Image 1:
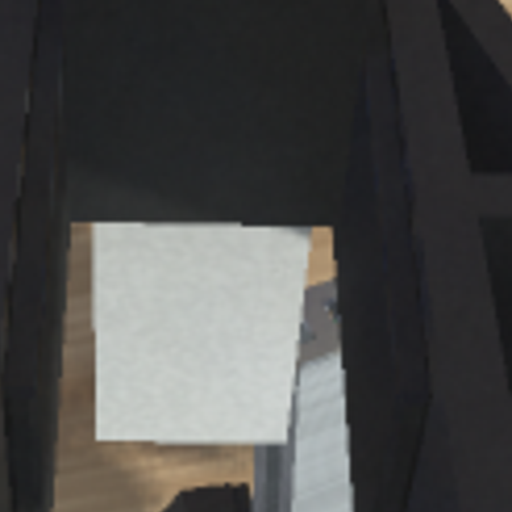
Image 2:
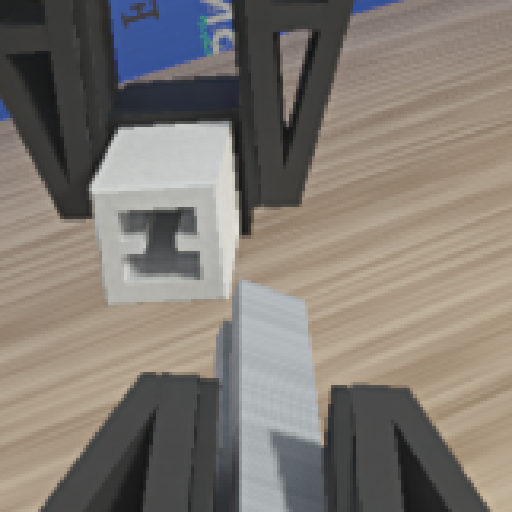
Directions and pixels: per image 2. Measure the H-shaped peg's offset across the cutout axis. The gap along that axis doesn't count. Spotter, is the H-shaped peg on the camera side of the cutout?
No
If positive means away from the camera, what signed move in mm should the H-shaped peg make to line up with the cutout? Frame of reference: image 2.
-5.1 mm
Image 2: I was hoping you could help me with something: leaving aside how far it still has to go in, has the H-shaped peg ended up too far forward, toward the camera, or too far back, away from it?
back
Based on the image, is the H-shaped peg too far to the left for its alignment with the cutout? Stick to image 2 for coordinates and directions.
No
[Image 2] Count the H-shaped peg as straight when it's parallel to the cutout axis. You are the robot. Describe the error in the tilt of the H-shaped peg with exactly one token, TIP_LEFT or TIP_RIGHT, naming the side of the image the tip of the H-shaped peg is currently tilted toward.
TIP_LEFT
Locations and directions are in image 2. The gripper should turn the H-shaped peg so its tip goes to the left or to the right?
So the tip goes to the right.
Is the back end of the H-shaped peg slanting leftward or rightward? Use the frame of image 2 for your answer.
It slants rightward.
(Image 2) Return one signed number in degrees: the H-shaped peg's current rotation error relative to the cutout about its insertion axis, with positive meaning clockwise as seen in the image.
25
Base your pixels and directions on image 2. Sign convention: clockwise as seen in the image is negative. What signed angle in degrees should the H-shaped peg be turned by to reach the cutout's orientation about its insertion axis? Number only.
25
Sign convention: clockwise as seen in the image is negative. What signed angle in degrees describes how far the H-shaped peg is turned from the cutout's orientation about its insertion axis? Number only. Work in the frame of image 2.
-25
